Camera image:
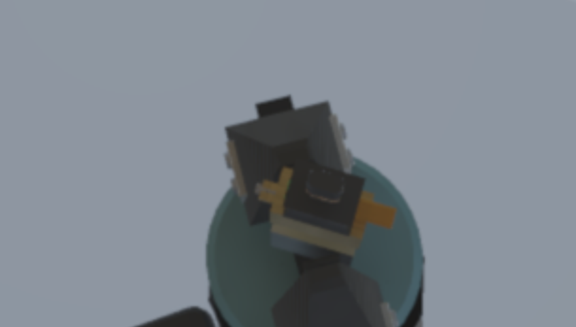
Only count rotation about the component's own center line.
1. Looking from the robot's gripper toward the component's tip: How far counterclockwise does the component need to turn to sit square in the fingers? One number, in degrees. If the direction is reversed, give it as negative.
-31
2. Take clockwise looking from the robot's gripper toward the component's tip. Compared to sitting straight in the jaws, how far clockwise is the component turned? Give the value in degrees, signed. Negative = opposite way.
-31
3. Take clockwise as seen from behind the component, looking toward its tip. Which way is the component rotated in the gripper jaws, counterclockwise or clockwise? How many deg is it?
Counterclockwise, 31°
